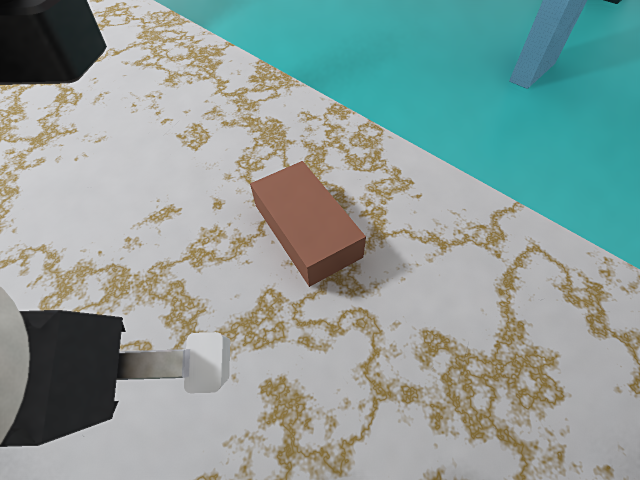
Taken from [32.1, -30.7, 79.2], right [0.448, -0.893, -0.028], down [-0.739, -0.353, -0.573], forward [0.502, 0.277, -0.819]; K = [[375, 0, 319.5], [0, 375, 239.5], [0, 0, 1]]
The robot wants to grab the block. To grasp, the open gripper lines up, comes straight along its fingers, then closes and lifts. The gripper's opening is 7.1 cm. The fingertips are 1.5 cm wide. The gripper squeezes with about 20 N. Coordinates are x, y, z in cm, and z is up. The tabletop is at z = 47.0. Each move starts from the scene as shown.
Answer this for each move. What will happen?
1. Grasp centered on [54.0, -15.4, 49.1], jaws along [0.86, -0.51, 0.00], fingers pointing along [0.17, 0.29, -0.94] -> It's held firmly, and lifts cleanly.
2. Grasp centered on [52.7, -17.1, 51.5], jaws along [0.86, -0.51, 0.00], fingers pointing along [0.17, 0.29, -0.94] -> The fingers miss it, and close on air.
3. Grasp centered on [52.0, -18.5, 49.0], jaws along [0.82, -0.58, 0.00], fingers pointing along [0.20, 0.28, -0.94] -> It's held firmly, and lifts cleanly.
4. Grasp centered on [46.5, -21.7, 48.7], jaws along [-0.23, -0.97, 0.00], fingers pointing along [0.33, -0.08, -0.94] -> It slips out as the fingers close.
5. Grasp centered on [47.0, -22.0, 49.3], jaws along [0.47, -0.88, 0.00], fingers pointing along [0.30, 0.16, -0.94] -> It slips out as the fingers close.
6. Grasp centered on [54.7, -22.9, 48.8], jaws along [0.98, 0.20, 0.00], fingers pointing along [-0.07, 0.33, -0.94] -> A finger hits the block on the way in.
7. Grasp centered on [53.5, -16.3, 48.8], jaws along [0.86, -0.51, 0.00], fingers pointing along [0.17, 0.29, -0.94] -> It's held firmly, and lifts cleanly.
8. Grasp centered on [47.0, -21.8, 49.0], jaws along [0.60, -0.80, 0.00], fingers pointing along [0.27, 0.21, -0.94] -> It slips out as the fingers close.
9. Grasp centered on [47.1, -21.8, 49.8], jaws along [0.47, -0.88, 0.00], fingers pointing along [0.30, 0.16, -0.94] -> A finger catches its edge, and pushes it aside.
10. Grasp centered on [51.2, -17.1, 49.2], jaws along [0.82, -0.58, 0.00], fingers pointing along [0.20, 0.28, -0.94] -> A finger hits the block on the way in.
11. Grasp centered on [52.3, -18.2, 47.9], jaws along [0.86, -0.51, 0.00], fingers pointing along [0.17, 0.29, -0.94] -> It's held firmly, and lifts cleanly.
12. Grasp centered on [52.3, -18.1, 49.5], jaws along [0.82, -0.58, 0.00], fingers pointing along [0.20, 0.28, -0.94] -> It's held firmly, and lifts cleanly.
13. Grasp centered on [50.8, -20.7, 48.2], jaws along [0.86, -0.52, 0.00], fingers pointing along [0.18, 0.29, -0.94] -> It's held firmly, and lifts cleanly.
